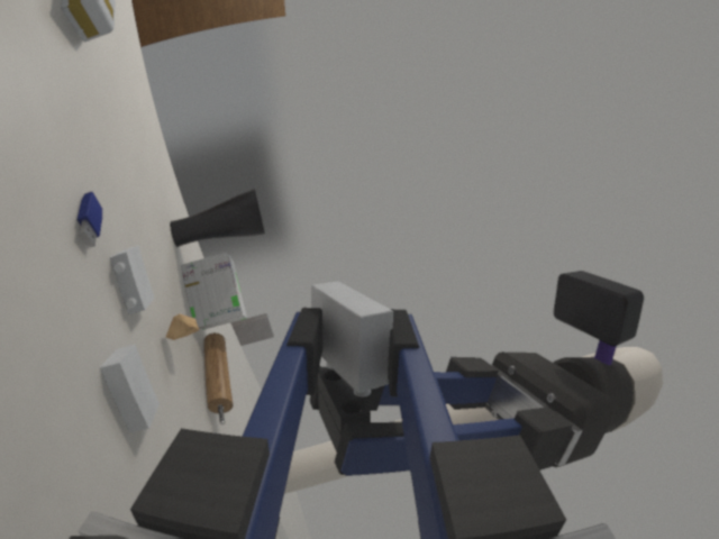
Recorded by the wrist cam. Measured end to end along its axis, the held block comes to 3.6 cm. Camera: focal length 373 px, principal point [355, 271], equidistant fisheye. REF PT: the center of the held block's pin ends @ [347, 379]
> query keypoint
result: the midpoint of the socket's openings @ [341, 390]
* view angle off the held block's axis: 59 degrees
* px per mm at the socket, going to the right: 2.5
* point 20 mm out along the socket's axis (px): [342, 346]
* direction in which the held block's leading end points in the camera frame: [-0.02, 0.97, 0.25]
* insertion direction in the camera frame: [-0.02, 0.97, 0.25]
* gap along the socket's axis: 0.0019 m
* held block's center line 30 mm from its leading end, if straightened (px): [347, 312]
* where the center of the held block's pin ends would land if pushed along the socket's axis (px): [347, 383]
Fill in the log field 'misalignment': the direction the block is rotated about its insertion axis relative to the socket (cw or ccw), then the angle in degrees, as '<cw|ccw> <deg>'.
ccw 11
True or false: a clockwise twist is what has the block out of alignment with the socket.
False
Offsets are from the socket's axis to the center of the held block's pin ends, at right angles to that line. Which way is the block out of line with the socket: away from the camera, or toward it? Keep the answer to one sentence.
It is out of line away from the camera.
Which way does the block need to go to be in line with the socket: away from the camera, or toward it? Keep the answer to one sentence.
It needs to go toward the camera.
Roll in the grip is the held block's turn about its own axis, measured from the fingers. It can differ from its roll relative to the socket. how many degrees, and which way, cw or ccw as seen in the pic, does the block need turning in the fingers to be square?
30° cw
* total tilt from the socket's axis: 0 degrees
